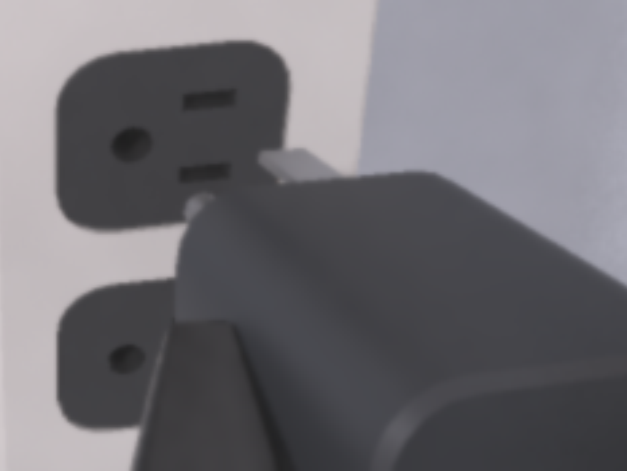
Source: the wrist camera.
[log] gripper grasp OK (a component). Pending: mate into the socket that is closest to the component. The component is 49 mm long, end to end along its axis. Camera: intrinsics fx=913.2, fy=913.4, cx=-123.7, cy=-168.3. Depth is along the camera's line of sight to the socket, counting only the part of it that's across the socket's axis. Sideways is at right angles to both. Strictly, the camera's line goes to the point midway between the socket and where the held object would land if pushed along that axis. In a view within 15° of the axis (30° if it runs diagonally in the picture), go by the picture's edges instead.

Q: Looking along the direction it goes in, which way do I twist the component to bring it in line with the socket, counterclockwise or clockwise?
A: Twist it 4° counterclockwise.

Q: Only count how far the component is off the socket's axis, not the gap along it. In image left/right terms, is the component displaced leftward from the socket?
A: No

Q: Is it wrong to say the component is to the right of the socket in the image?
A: No

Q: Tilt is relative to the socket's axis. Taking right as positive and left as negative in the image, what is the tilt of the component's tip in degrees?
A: -11°

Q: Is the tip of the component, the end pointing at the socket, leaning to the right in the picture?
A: No

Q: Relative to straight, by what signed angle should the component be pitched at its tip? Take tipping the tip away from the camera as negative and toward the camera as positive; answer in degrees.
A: +10°

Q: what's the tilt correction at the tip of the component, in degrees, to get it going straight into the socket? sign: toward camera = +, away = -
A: +10°

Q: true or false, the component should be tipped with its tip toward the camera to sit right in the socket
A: true
